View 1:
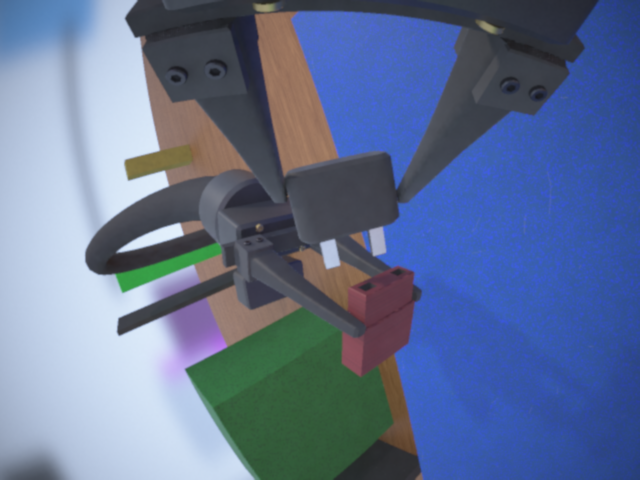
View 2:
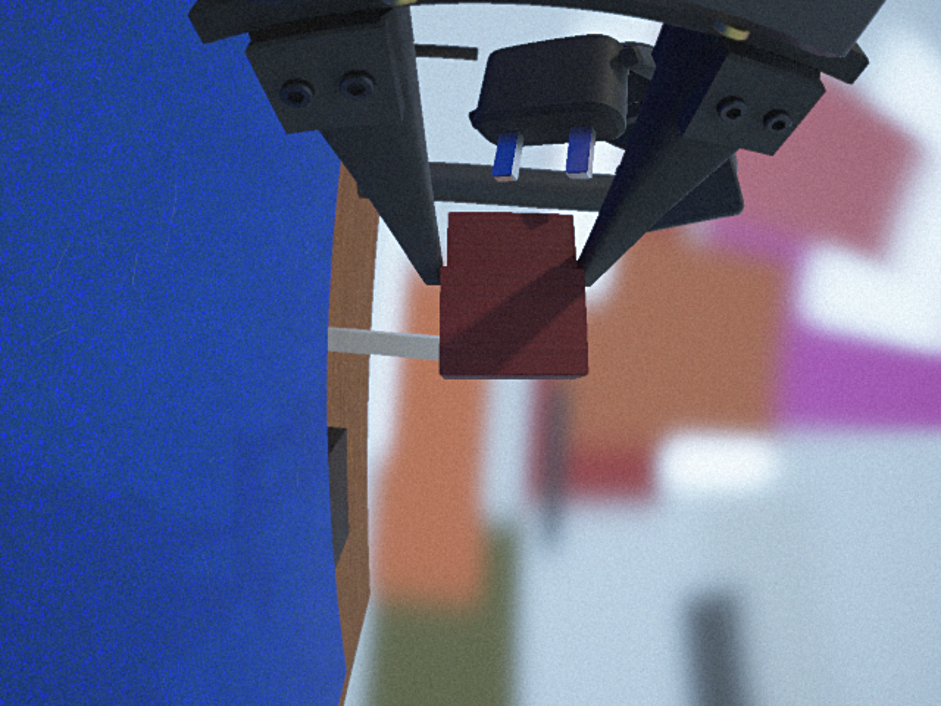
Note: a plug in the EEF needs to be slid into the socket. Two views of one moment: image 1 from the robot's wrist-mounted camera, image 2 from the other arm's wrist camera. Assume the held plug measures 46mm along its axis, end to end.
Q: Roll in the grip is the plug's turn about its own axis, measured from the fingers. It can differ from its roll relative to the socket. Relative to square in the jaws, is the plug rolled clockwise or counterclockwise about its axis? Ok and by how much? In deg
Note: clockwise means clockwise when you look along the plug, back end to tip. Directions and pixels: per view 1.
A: Counterclockwise, 9°
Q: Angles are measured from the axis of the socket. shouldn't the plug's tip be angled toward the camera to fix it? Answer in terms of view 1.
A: yes
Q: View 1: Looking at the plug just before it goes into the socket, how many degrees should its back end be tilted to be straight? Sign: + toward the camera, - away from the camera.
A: -4°
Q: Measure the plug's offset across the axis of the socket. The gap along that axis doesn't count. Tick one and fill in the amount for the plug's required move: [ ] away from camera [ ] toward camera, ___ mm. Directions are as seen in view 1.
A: Toward camera, 1.4 mm
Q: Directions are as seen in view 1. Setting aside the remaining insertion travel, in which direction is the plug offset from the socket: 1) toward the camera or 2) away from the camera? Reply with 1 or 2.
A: 2
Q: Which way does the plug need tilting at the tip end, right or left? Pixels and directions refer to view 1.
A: Left
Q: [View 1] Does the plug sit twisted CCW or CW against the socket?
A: It sits twisted 30° CW.
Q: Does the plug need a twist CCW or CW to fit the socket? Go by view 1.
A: It needs a 30° twist CCW.
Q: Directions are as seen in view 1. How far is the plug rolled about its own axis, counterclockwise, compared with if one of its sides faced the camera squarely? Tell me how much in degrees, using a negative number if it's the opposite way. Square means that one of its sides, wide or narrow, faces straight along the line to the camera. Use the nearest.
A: 11
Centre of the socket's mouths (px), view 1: (383, 278)
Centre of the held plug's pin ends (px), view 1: (356, 259)
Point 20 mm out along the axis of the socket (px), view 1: (386, 237)
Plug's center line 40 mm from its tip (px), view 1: (339, 173)
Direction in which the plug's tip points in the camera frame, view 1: [0.21, 0.90, 0.38]
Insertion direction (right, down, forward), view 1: [0.02, 0.93, 0.36]
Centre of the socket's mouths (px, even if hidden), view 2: (509, 219)
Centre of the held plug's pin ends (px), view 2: (540, 177)
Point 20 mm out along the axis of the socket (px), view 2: (508, 161)
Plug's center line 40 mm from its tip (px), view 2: (555, 68)
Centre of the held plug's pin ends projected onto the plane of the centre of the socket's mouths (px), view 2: (541, 203)
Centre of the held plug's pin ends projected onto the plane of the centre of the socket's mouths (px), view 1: (355, 276)
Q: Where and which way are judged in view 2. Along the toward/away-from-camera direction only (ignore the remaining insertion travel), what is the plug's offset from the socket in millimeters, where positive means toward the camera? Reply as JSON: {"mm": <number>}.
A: {"mm": 9.7}
